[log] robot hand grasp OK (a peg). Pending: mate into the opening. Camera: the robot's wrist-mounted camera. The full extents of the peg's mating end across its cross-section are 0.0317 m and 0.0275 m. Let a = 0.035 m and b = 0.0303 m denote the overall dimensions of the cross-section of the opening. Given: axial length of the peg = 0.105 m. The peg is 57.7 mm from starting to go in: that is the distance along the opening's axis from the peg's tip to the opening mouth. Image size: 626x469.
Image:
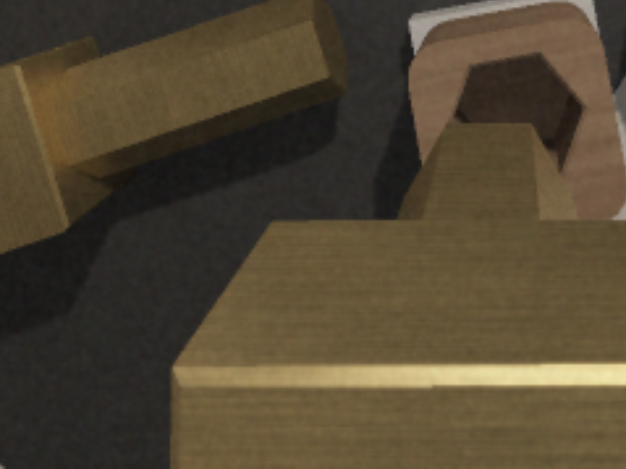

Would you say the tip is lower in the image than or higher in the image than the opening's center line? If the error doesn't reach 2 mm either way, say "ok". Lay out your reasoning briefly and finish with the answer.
Tip at (488, 195), opening at (515, 122)
Gap along the axis ≈ 57.7 mm
Pushed straight in, it lands at (493, 117)
Its miss has a component of 5.3 px toward the top of the picture
Scale that way ≈ 4.02 px/mm
Offset = 5.3 / 4.02 = 1.3 mm
Final answer: ok

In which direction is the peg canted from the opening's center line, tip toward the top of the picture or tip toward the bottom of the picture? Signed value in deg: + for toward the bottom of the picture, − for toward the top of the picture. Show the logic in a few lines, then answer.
Tip at (488, 195)
50 mm back along its center line: (481, 322)
If it were straight, that would be at (481, 322)
The difference has a component of 0.0 px toward the top of the picture
At about 7.6 px/mm, that's 0.0 / 7.6 = 0.0 mm
Its tail end leans asin(0.0 / 50) = 0° that way
Final answer: 0

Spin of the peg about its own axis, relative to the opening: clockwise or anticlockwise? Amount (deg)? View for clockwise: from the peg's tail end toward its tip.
Clockwise, 10°
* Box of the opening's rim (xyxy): [450, 57, 580, 187]
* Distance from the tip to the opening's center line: 5.7 mm
